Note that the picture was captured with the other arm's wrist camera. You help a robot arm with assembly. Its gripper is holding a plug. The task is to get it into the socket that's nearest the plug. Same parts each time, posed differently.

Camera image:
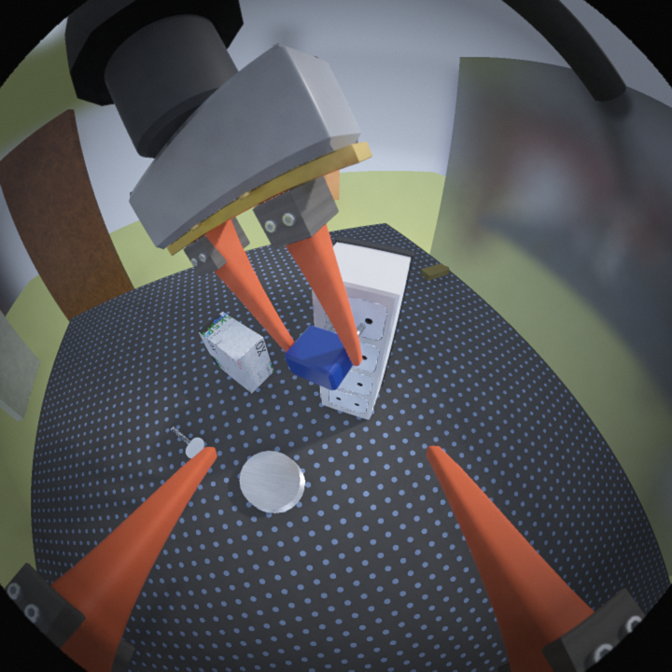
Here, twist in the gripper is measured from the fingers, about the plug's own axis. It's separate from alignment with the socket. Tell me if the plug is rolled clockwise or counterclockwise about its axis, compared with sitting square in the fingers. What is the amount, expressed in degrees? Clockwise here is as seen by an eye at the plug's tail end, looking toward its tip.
14° clockwise
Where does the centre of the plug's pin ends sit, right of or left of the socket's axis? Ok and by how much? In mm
1.8 mm left
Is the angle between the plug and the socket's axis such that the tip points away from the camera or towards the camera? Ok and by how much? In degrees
6° towards
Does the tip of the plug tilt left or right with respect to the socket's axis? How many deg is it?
9° right
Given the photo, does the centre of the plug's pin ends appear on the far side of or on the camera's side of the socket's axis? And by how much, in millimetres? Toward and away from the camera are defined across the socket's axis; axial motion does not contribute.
1.5 mm to the camera's side
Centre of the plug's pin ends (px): (349, 321)
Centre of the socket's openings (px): (354, 317)

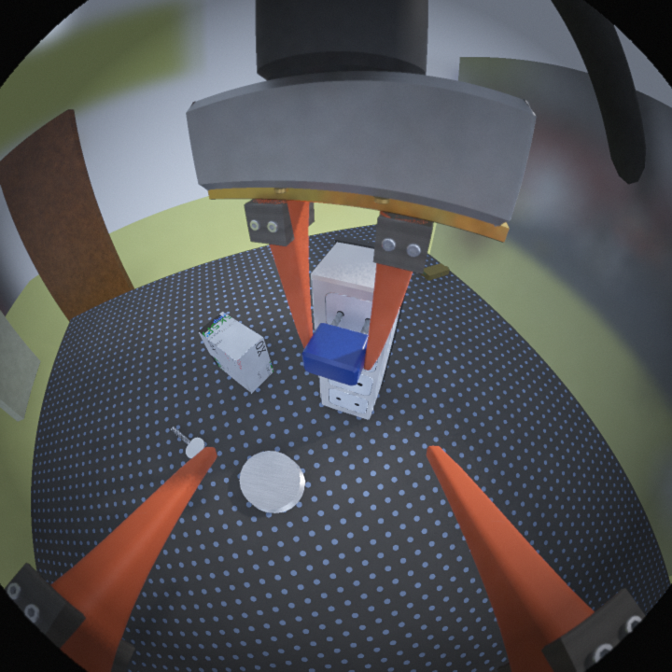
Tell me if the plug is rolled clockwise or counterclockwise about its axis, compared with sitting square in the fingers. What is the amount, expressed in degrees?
0°
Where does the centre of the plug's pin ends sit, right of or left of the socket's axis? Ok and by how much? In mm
0.0 mm
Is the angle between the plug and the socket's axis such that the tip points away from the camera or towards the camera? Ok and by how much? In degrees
0°
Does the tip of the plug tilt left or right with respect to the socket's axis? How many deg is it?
0°
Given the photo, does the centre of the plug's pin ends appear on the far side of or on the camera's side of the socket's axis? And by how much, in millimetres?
0.0 mm
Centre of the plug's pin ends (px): (354, 317)
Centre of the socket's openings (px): (354, 317)

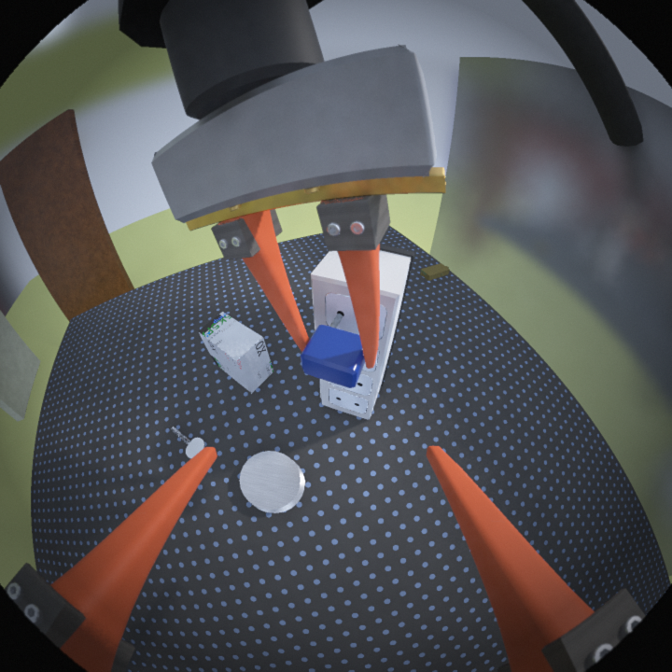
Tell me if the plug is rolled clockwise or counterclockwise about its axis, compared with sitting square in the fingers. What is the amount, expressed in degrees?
13° clockwise
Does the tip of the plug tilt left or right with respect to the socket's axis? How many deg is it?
0°
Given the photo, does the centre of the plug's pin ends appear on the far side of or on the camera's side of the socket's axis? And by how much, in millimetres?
0.4 mm to the far side
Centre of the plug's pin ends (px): (353, 319)
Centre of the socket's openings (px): (354, 317)

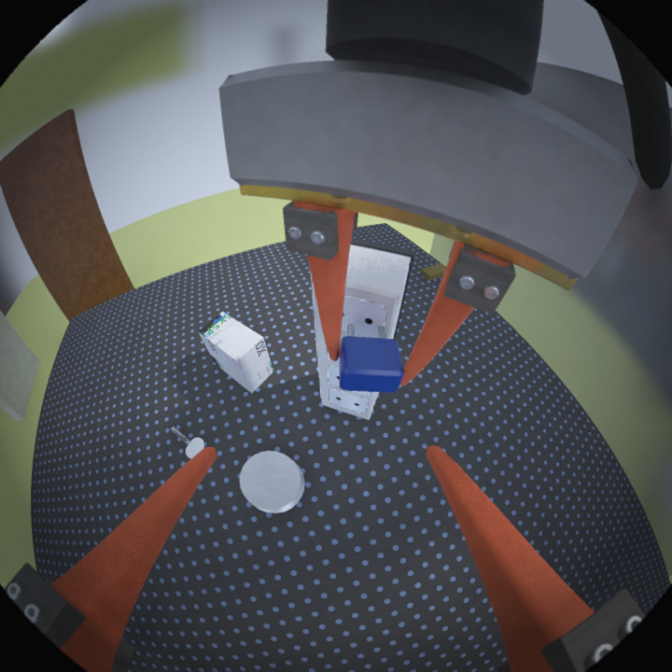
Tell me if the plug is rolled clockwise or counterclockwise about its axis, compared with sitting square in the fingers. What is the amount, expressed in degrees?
1° counterclockwise
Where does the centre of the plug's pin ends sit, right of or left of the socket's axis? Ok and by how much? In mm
8.9 mm right
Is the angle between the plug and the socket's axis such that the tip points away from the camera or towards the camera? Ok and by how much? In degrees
10° away
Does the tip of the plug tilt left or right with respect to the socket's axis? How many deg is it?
18° left
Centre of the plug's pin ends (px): (365, 326)
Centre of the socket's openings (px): (354, 317)

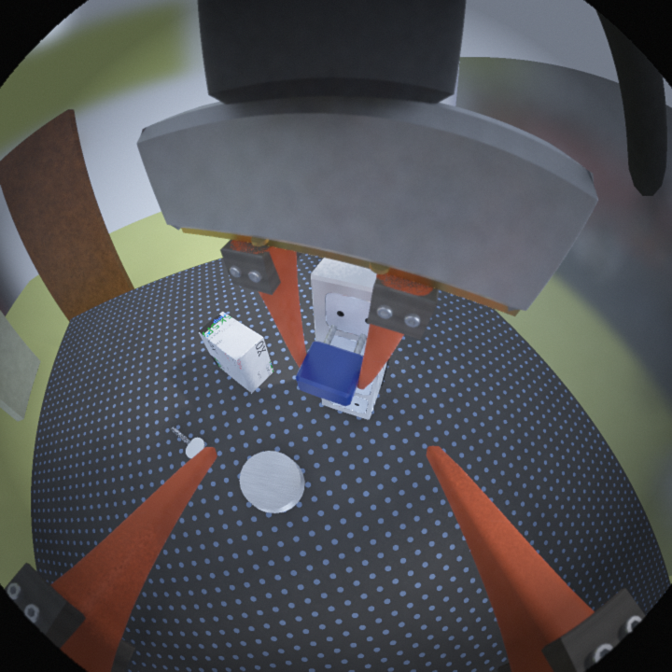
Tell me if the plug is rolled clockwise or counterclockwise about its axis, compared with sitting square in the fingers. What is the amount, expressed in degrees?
0°
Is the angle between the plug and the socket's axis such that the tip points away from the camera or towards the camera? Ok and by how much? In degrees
8° towards
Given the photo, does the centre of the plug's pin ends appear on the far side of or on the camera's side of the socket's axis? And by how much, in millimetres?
2.4 mm to the far side
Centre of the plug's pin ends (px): (349, 330)
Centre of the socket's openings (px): (354, 317)
